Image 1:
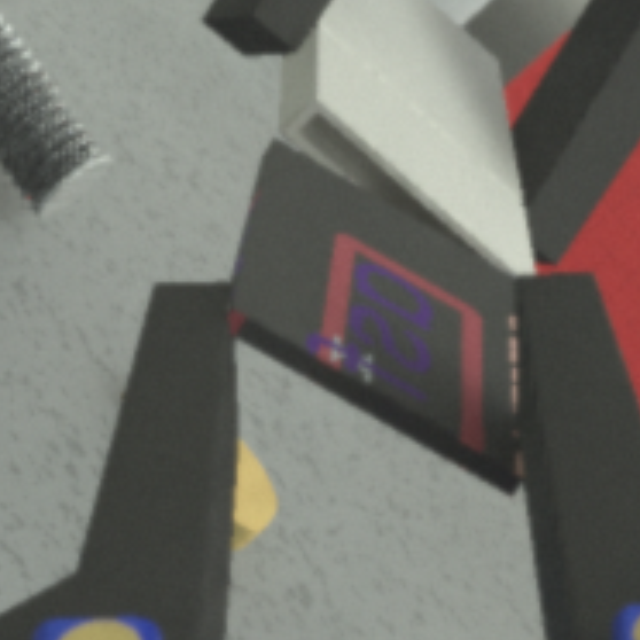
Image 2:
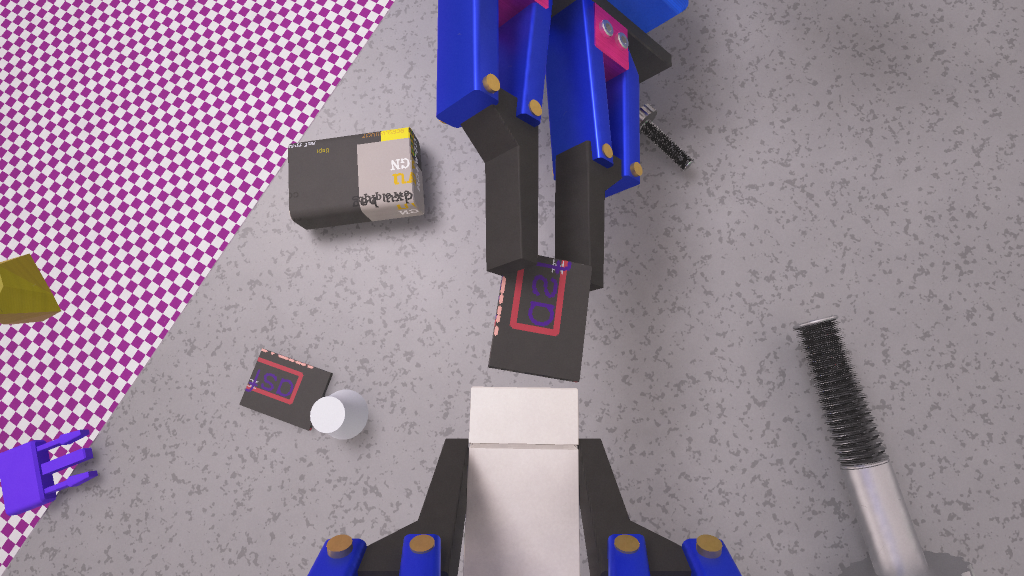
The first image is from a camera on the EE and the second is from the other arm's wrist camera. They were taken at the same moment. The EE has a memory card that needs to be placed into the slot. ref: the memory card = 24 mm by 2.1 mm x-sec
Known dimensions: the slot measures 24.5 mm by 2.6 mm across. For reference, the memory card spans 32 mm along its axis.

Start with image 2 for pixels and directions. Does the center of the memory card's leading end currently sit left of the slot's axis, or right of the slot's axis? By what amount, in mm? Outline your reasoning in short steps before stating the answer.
Leading end at (533, 374), slot at (524, 388)
Gap along the axis ≈ 3.6 mm
Pushed straight in, it lands at (533, 388)
Its miss has a component of 9.0 px right
Scale that way ≈ 3.91 px/mm
Offset = 9.0 / 3.91 = 2.3 mm
So: Right, 2.3 mm
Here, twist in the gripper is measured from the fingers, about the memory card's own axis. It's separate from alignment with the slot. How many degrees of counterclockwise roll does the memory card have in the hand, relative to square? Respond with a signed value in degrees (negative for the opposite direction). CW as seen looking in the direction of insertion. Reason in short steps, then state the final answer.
Across its leading end, its midline runs from (488, 367) to (578, 382)
Square in the fingers, that would run from (499, 365) to (564, 383)
So it's rolled about 32° clockwise
So: -32
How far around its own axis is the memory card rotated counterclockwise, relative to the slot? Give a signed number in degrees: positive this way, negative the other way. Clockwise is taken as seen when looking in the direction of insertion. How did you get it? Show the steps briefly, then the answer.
Across its leading end, its midline runs from (488, 367) to (578, 382)
Matched to the slot, that would run from (487, 368) to (580, 381)
So it's rolled about 14° counterclockwise
So: +14
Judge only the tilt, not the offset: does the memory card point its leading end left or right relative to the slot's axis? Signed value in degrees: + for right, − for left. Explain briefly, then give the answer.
Leading end at (533, 374)
30 mm back along its center line: (548, 265)
If it were straight, that would be at (535, 265)
The difference has a component of 13.1 px right
At about 3.67 px/mm, that's 13.1 / 3.67 = 3.6 mm
Its rear end leans asin(3.6 / 30) = 7° that way, so its leading end points left
So: -7
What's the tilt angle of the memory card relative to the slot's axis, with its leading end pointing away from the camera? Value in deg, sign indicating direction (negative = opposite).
+2
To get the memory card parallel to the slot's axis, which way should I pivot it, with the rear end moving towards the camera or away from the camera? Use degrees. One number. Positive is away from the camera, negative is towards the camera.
+2
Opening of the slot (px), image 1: (409, 210)
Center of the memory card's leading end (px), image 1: (389, 216)
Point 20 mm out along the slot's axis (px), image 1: (418, 340)
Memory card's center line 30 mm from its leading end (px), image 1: (374, 389)
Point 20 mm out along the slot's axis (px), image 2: (525, 313)
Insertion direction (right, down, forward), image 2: [-0.02, 0.95, -0.32]
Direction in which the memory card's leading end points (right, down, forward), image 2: [-0.14, 0.95, -0.28]
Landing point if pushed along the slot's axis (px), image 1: (388, 195)
